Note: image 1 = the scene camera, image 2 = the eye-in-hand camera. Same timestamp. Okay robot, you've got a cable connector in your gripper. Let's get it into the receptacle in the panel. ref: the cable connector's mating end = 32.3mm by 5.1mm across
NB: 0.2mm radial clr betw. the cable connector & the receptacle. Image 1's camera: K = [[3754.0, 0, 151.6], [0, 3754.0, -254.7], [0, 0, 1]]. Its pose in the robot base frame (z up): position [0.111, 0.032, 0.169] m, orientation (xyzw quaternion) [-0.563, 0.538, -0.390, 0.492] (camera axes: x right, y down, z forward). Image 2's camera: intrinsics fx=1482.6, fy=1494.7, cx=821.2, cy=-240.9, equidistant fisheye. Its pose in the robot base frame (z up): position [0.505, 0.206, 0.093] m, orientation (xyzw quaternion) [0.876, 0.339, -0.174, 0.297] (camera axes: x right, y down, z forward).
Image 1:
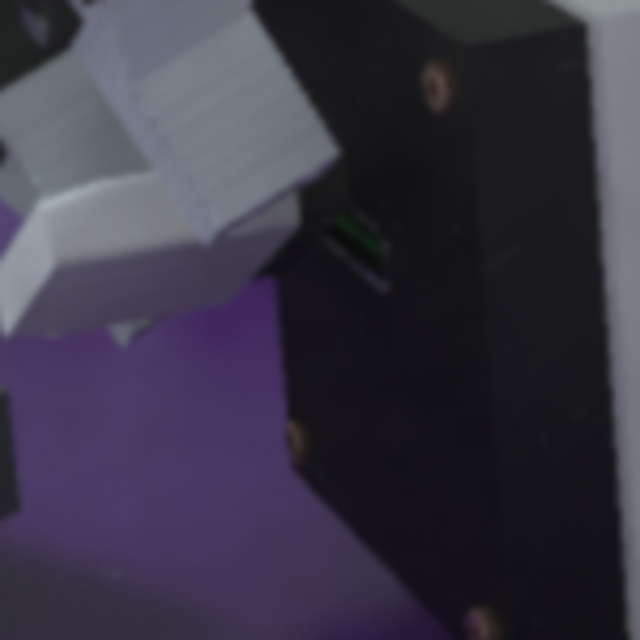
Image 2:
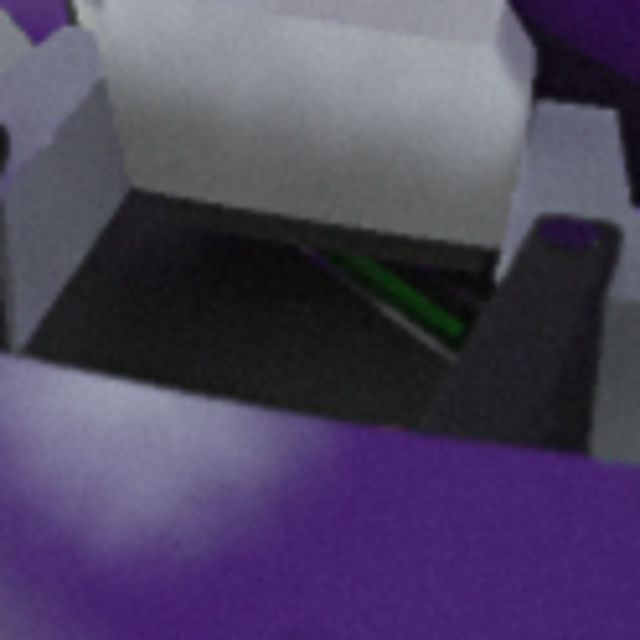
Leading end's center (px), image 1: (313, 217)
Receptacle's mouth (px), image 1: (330, 217)
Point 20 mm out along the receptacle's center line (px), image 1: (153, 252)
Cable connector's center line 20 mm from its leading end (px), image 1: (133, 251)
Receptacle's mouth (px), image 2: (359, 254)
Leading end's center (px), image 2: (328, 230)
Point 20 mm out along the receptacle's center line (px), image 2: (344, 115)
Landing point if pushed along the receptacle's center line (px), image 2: (331, 247)
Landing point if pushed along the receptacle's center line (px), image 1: (337, 213)
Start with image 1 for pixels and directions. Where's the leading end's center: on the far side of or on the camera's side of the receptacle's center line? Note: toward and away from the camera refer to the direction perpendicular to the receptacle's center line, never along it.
Camera's side
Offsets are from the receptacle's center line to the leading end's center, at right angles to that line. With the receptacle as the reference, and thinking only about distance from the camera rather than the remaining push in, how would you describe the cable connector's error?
Closer to the camera than the target
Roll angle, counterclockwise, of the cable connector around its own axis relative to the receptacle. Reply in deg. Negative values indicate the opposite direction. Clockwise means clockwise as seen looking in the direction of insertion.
+32.1
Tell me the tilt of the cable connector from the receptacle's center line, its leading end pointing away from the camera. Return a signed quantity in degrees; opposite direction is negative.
-1.3
